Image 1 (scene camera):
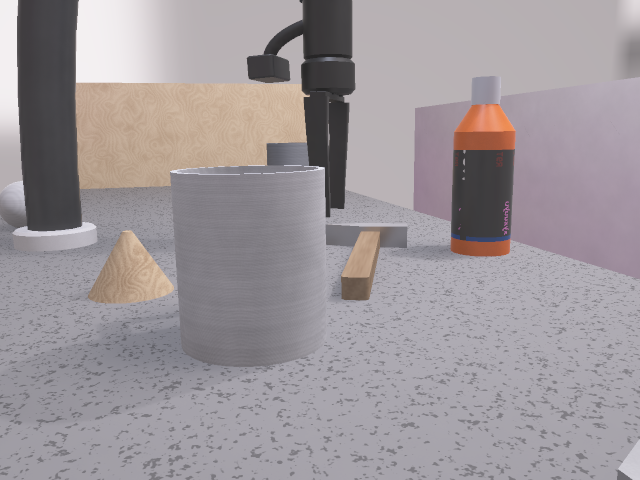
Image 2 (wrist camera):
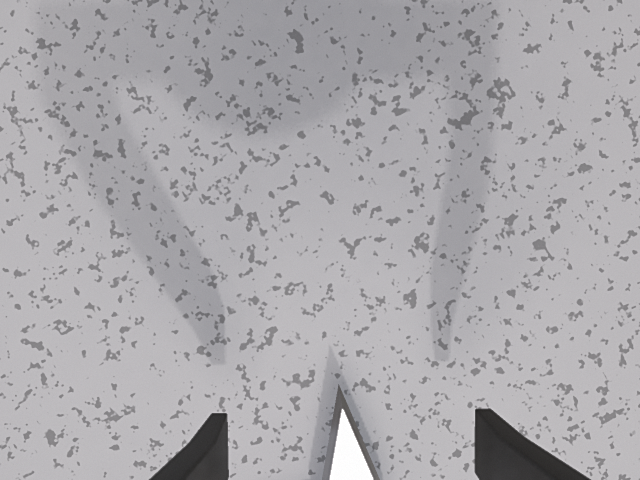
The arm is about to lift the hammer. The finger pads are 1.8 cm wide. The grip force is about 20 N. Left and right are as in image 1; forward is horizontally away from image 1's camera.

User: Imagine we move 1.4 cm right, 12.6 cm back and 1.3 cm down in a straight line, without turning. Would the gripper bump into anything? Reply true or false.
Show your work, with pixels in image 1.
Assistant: Path of the gripper's tip: (329, 212) to (347, 245)
Height above the table: 3.7 cm to 2.4 cm
Nothing is in the way.
Answer: false
